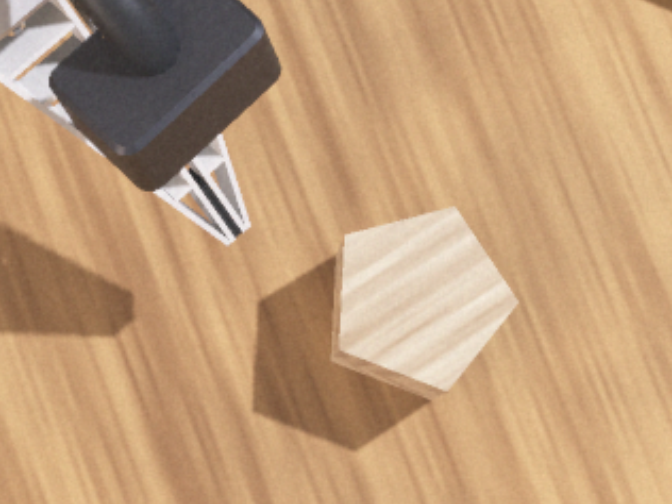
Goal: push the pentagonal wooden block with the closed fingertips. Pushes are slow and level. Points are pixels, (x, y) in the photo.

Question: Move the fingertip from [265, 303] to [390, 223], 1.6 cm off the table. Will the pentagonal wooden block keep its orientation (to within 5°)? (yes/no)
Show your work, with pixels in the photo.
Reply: In the photo, it goes mostly right.
The center of mass is at [414, 304].
The push's line passes above the center of mass.
Pushing right, above the center of mass, turns it clockwise.
Answer: no
